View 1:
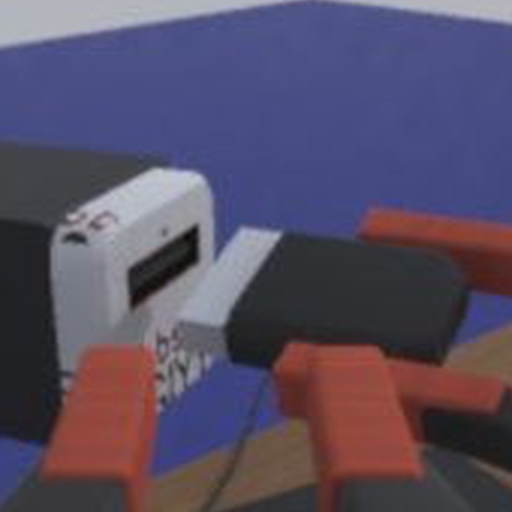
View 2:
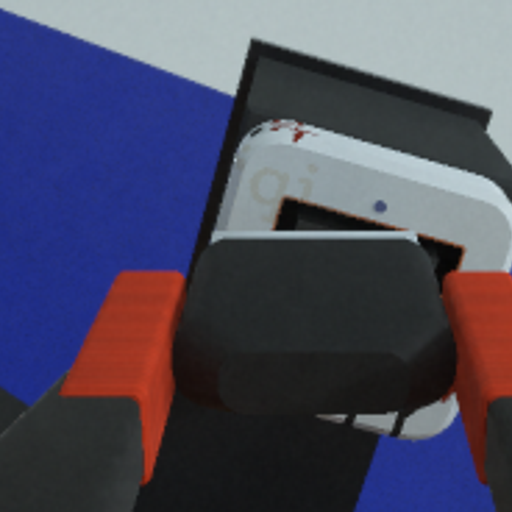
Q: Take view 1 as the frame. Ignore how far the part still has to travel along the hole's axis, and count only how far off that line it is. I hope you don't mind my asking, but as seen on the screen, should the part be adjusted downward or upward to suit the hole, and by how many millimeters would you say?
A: Upward, 3 mm
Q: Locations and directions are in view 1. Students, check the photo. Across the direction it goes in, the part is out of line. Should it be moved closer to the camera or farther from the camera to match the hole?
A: Farther
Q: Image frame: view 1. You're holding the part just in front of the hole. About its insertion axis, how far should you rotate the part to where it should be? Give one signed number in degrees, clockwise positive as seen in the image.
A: +16°
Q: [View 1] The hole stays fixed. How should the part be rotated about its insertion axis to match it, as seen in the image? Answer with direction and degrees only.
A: clockwise 16 degrees
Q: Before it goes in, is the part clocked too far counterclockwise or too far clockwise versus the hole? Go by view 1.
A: counterclockwise
